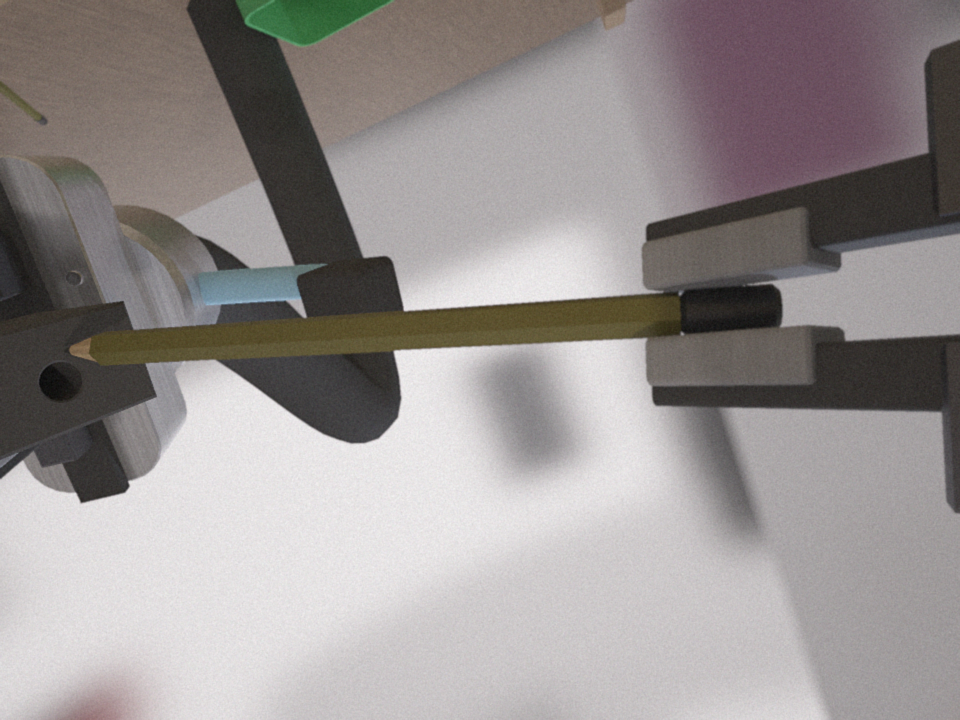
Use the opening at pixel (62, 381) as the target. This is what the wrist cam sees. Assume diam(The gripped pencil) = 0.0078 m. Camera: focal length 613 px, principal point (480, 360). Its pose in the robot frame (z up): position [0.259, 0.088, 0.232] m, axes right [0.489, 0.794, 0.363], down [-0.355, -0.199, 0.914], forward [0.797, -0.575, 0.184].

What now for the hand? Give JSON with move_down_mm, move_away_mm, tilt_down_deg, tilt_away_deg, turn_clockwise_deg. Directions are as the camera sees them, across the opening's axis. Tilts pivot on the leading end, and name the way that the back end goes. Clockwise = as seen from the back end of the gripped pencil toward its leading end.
{"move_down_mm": 7.0, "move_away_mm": 0.0, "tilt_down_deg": 1, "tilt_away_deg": -15, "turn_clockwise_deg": 0}
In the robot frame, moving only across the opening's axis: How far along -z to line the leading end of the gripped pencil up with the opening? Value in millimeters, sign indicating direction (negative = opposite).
-6.5
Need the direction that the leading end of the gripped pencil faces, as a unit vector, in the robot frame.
[-0.24, -0.94, -0.25]
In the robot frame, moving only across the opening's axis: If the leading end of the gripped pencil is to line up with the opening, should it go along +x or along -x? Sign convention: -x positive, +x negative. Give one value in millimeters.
2.3
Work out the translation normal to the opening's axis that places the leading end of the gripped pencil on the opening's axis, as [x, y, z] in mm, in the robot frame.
[-2.3, -1.3, 6.5]
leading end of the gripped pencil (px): (64, 350)
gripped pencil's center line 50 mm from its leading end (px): (248, 339)
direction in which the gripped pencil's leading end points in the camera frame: [-0.95, 0.04, 0.30]
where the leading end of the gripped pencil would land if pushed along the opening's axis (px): (60, 351)
